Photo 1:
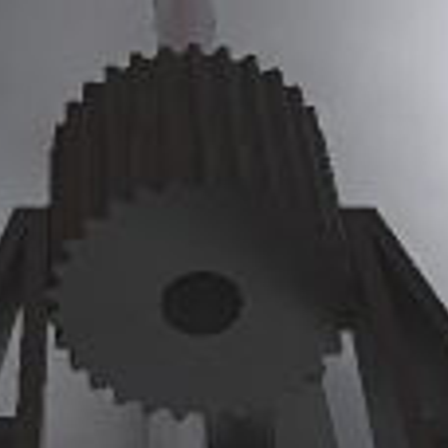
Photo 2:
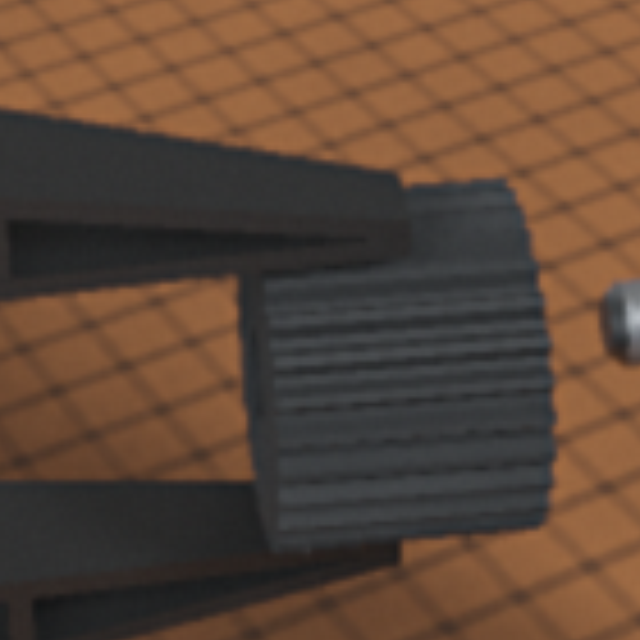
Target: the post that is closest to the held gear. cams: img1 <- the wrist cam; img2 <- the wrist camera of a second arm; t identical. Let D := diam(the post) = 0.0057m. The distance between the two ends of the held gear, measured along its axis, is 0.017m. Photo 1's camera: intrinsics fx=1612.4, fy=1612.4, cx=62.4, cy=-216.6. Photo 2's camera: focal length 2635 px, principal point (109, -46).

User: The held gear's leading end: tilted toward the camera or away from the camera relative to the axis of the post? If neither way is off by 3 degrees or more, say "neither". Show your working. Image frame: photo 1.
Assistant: If it were straight, the held gear would be seen about 35° from end-on
It's seen about 37° from end-on
Its rear end leans 37 - 35 = 2° away from the camera, so its leading end points toward the camera
Answer: neither
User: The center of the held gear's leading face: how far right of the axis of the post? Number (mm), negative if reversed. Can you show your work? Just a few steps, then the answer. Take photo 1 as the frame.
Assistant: Leading end at (187, 160), post at (195, 110)
Gap along the axis ≈ 6.0 mm
Pushed straight on, it lands at (183, 118)
Its miss has a component of 13.2 px left
Scale that way ≈ 11.55 px/mm
Offset = 13.2 / 11.55 = 1.1 mm
Answer: -1.1
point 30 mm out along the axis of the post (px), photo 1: (224, 354)
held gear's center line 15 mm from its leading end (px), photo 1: (199, 283)
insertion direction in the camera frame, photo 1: [0.01, -0.38, 0.93]
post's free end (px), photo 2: (605, 325)
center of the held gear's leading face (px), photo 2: (516, 351)
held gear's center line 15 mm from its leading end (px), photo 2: (290, 370)
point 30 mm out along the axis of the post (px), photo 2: (151, 353)
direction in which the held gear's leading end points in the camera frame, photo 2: [1.00, -0.07, 0.05]
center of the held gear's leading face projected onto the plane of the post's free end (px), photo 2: (607, 346)
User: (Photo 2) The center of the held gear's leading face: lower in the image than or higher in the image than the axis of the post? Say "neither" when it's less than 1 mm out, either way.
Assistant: lower
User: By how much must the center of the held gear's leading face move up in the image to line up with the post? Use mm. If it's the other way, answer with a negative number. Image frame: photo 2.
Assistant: 1.4
